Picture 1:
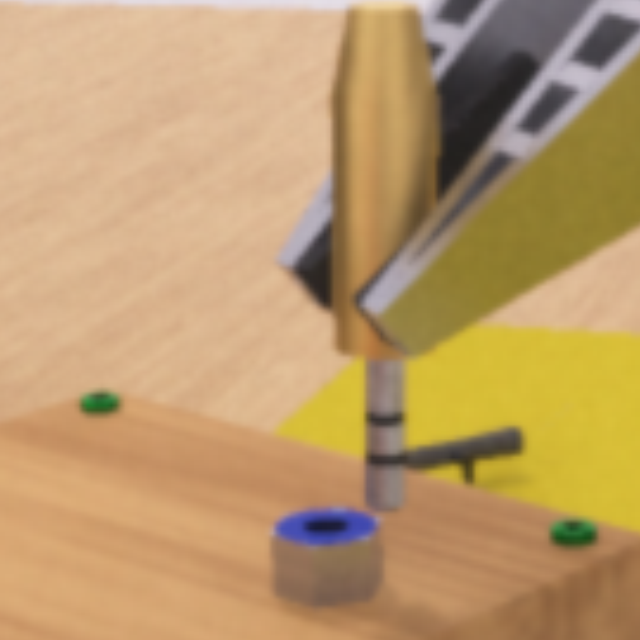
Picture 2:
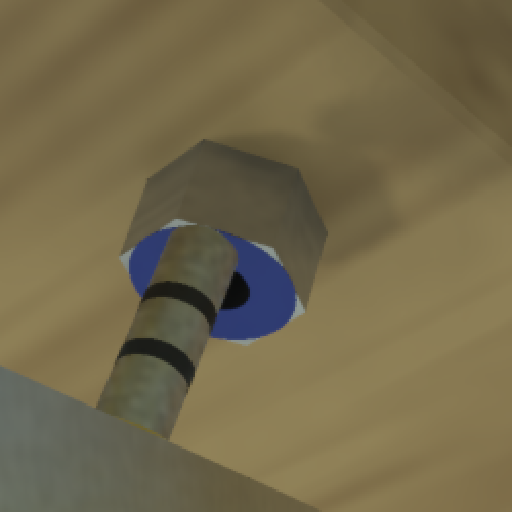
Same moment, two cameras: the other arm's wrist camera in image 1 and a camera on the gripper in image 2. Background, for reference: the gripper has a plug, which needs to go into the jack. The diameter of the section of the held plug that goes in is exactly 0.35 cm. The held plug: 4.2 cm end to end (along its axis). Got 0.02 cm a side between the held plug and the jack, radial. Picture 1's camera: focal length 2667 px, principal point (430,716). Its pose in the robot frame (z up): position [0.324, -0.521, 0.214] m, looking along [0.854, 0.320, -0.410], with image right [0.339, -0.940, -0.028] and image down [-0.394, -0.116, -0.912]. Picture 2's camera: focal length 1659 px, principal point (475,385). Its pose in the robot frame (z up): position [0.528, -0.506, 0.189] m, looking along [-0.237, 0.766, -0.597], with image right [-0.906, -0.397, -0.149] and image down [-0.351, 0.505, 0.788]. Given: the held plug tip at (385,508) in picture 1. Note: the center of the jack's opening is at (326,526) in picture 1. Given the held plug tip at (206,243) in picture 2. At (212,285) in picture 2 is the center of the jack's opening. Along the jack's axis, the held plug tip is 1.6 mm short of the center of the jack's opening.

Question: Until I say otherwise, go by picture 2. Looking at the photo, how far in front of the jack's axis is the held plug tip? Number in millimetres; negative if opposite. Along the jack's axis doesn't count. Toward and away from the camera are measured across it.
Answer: 5
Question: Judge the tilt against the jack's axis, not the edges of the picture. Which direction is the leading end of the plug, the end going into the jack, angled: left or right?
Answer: right
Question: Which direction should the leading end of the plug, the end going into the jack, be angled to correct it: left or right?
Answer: left
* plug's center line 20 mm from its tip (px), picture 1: (384,275)
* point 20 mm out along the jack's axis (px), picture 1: (315,297)
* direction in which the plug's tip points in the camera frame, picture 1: [0.00, 0.93, 0.37]
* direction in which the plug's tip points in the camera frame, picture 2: [0.19, -0.76, 0.62]
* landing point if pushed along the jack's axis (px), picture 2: (214,219)
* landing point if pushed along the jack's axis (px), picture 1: (386,526)
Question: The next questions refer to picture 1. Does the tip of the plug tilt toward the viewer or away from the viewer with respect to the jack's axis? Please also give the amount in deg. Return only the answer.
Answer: 2.4° toward
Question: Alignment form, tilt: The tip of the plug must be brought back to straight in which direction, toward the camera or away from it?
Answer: The tip must be brought back 2.4° away from the camera.
